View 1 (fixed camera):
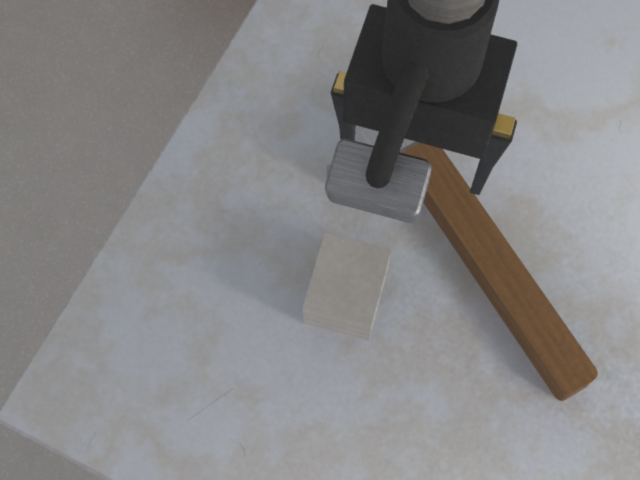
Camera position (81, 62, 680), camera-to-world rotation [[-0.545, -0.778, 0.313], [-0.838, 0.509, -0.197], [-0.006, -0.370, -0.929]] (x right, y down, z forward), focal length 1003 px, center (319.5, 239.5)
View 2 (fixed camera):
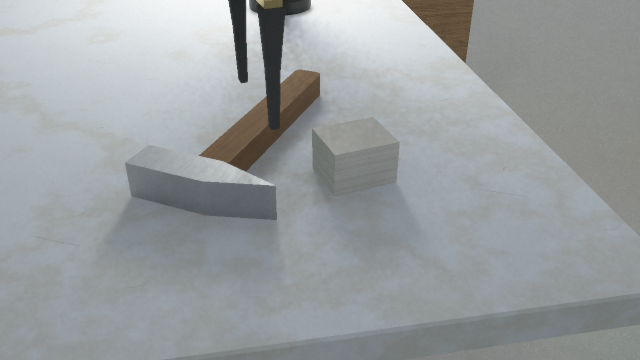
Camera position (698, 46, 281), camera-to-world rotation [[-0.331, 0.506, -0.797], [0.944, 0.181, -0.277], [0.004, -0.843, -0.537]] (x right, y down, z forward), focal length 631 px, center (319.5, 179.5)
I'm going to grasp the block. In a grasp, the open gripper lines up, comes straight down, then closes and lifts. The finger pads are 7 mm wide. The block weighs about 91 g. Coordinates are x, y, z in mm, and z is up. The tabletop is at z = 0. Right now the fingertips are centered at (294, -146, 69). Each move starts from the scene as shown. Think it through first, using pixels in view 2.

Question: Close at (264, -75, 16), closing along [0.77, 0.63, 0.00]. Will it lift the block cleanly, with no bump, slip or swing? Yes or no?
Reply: Open fingertips: (336, 136) and (374, 184)
Their height above the table: 16 mm
Way in: clear.
The fingers overlap it by 22 mm from their tips.
Width at the pads: 46 mm
Once gripped, the pads press on it head-on.
Weight: about 91 g
Center of mass: (354, 155), 1 mm horizontally from the middle of where it's gripped
The pads can hold that.
Answer: Yes

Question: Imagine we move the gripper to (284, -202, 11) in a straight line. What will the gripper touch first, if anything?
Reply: Path of the gripper's tip: (257, 103) to (206, 149)
Height above the table: 69 mm to 11 mm
After 64 mm, a finger hits the hammer at (224, 164).
Answer: The hammer

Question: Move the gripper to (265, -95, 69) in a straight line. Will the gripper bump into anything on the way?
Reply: Path of the gripper's tip: (257, 103) to (331, 97)
Height above the table: 69 mm to 69 mm
Nothing is in the way.
Answer: No

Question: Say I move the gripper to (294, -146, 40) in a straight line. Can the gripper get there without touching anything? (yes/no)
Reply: Path of the gripper's tip: (257, 103) to (259, 136)
Height above the table: 69 mm to 40 mm
Nothing is in the way.
Answer: yes
